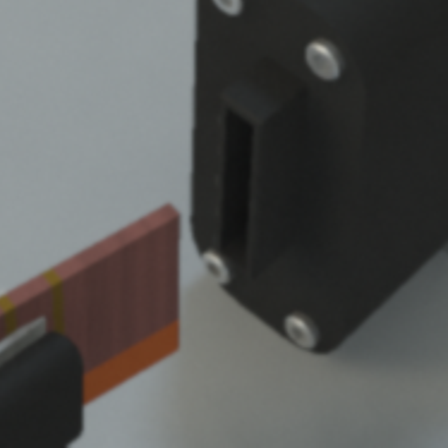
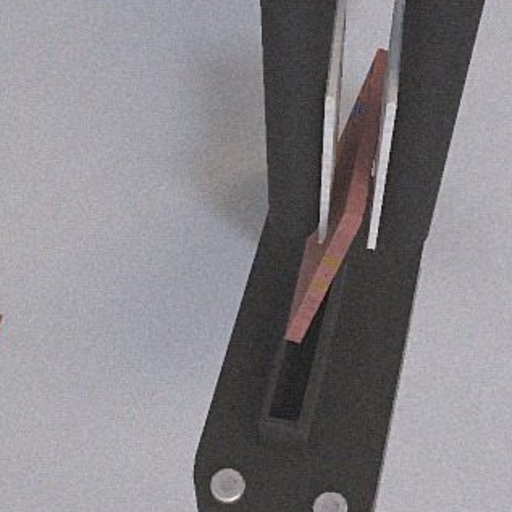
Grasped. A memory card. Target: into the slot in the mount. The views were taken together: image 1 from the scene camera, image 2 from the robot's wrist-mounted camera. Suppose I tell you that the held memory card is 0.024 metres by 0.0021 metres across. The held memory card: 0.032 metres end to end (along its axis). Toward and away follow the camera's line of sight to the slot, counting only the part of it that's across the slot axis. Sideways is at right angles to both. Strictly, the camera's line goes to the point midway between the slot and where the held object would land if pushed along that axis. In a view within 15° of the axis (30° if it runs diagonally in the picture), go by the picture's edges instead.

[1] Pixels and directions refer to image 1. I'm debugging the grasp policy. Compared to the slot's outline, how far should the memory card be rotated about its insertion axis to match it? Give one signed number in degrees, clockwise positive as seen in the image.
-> 2°
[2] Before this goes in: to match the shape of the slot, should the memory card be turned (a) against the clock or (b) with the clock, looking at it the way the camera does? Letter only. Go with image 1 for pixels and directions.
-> b
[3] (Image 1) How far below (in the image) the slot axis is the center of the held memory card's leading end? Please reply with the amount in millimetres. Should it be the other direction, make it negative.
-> 3
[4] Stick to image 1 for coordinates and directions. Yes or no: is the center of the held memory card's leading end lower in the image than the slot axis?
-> yes
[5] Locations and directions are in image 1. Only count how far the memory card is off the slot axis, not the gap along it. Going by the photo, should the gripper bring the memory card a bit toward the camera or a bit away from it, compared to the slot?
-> A bit toward the camera, 4 mm.
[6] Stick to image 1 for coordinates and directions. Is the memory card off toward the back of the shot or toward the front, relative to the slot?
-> Toward the back
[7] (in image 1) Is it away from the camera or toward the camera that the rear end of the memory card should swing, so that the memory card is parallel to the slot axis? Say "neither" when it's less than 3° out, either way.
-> toward
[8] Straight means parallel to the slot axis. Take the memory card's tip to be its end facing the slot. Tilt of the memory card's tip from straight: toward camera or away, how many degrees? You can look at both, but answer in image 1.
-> Toward, 4°
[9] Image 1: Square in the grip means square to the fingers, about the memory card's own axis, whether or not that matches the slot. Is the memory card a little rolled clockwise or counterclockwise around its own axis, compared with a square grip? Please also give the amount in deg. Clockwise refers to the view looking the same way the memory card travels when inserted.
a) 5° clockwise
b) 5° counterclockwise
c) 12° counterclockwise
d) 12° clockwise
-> a
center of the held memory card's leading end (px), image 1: (175, 277)
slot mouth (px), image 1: (236, 190)
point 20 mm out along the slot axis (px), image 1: (113, 296)
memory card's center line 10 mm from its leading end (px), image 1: (101, 319)
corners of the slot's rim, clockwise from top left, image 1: (226, 106), (253, 125), (245, 270), (220, 251)
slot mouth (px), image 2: (304, 333)
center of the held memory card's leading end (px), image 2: (309, 261)
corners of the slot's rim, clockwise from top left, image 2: (310, 252), (338, 258), (298, 422), (267, 415)
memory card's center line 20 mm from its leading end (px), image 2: (345, 184)
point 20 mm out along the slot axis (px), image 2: (308, 256)
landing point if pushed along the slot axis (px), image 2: (307, 301)
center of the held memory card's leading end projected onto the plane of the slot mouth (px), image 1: (239, 221)
